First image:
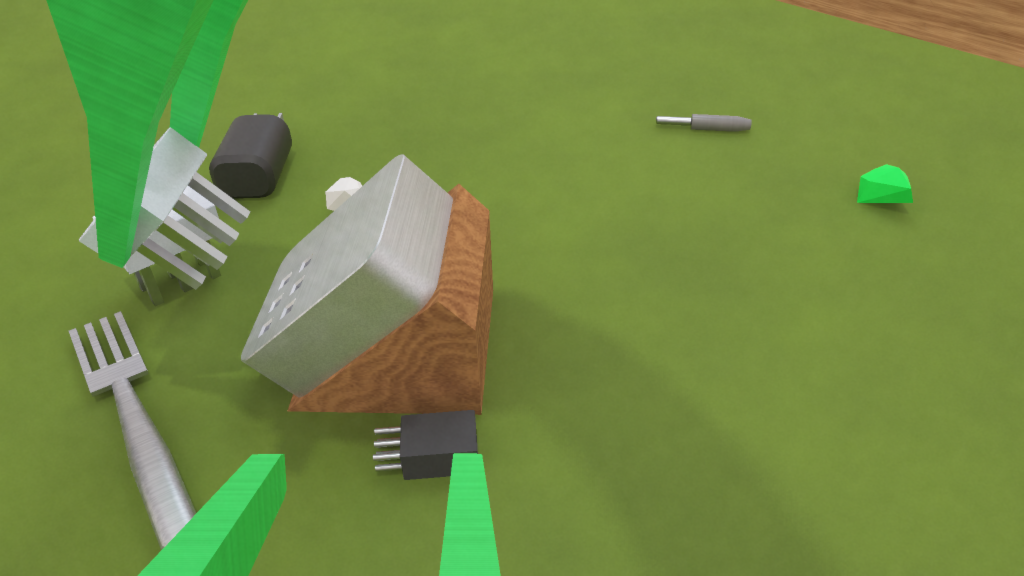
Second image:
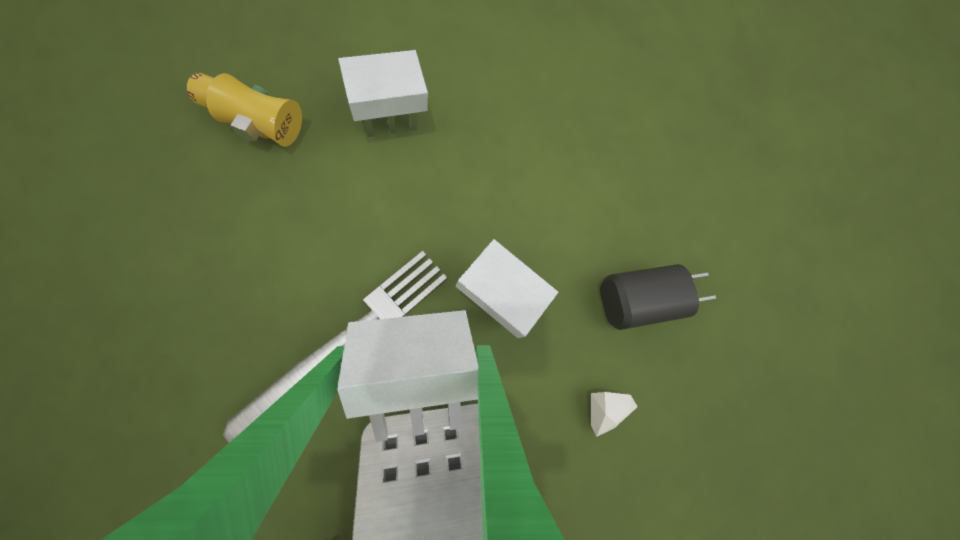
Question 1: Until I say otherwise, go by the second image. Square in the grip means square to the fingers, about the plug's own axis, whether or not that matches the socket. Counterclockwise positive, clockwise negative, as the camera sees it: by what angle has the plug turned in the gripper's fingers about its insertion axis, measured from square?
9.4°
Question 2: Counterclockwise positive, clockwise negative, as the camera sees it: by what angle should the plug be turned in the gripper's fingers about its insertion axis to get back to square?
-9.4°
